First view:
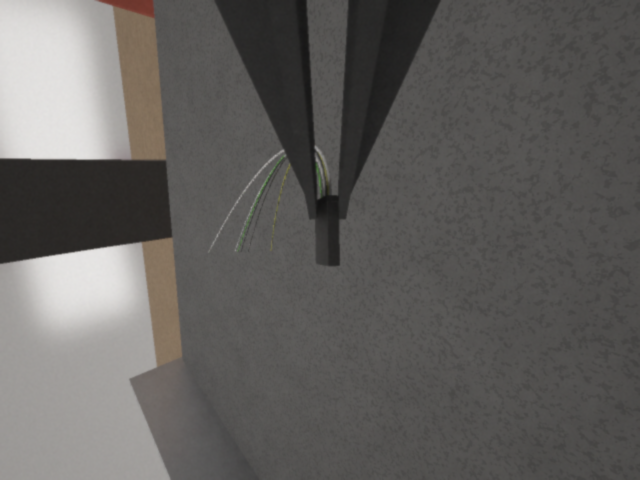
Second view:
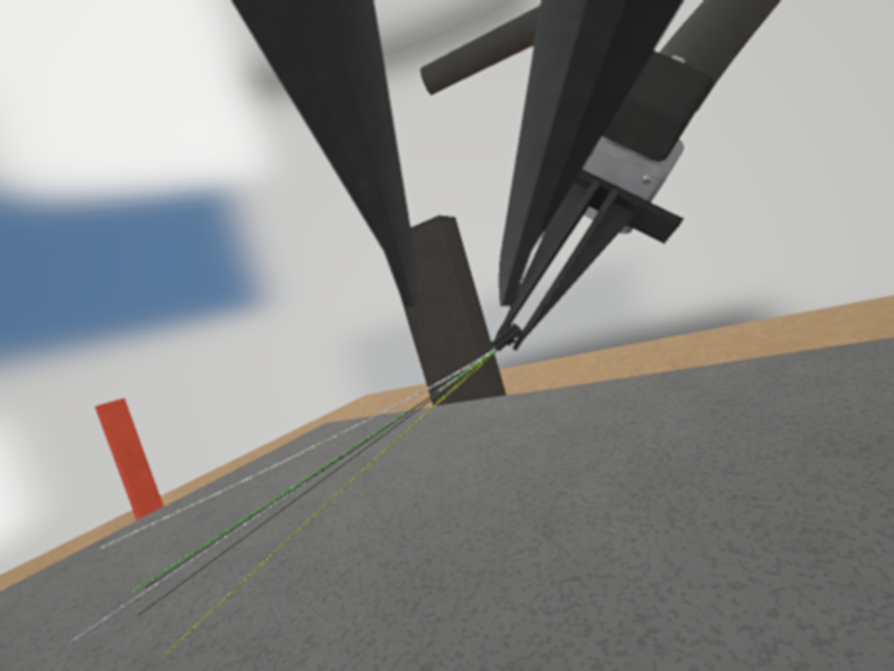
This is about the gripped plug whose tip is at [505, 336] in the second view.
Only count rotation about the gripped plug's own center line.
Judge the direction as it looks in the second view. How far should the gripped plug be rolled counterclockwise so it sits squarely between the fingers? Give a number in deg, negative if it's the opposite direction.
+19
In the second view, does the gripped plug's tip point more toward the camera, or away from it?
Toward
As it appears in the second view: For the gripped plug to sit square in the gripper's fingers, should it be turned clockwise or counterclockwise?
Counterclockwise
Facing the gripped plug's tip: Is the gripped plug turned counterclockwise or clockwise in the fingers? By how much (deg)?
19° clockwise
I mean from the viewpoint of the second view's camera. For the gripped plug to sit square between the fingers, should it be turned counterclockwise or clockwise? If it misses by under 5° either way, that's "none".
Counterclockwise
